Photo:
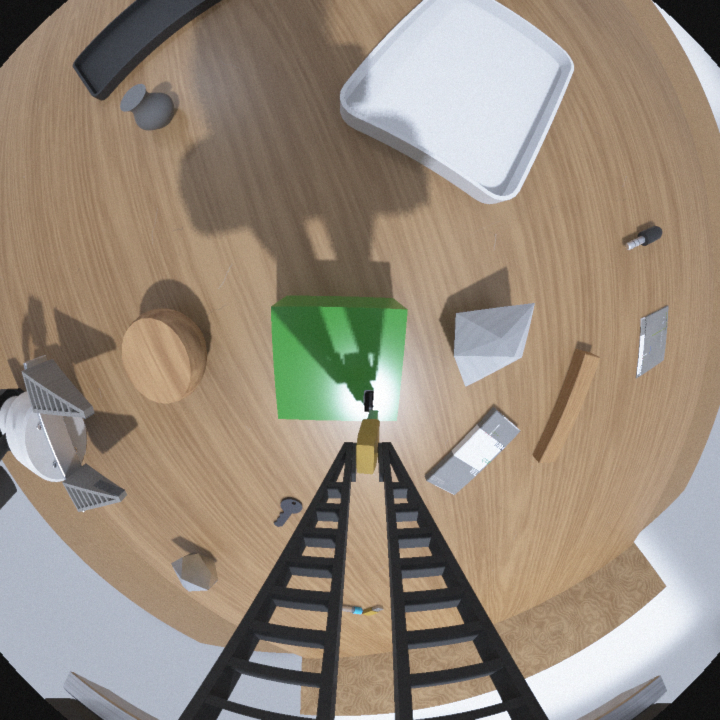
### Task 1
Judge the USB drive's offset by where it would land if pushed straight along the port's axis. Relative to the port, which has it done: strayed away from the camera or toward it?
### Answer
away

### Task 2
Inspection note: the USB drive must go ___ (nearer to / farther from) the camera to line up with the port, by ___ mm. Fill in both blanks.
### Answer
Nearer to, 4.5 mm

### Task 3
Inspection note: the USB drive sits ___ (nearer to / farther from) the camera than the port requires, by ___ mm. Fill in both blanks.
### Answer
Farther from, 4.5 mm

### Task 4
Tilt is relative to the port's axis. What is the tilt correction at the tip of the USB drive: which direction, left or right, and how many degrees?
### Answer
Left, 11.3°

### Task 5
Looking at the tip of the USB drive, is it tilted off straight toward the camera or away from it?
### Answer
Away

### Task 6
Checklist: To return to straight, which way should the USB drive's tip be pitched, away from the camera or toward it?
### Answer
The tip should be pitched 4.6° toward the camera.
